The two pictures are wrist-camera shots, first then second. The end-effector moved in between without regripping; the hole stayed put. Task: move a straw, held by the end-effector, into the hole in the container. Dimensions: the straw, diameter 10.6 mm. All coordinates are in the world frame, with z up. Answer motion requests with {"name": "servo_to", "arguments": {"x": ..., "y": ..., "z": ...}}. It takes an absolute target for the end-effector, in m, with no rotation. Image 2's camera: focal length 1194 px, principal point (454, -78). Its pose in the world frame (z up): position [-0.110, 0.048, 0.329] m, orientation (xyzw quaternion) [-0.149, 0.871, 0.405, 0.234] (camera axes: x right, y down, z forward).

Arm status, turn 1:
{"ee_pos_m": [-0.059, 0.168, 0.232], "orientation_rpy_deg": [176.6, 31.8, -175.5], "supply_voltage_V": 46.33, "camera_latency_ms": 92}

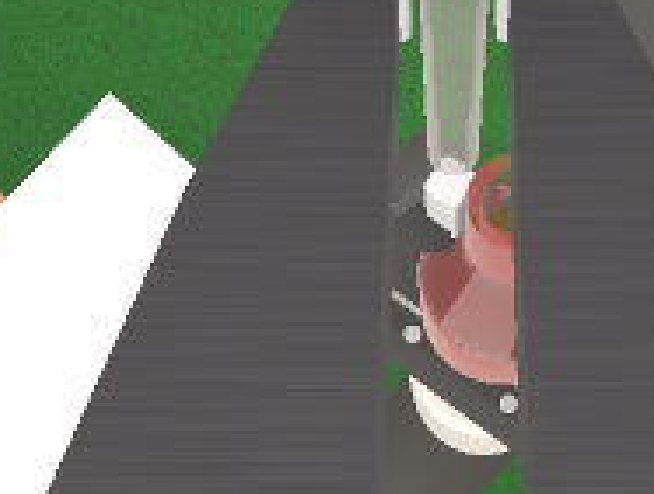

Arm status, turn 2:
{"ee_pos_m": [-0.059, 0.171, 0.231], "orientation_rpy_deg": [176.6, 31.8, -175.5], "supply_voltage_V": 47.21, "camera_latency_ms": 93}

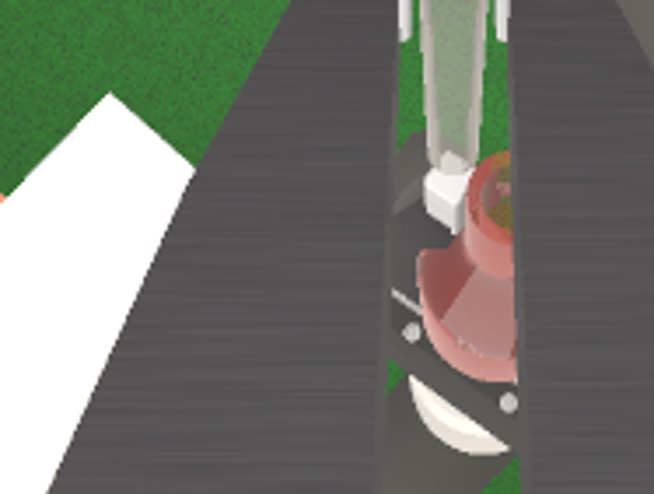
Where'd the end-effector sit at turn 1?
[-0.059, 0.168, 0.232]
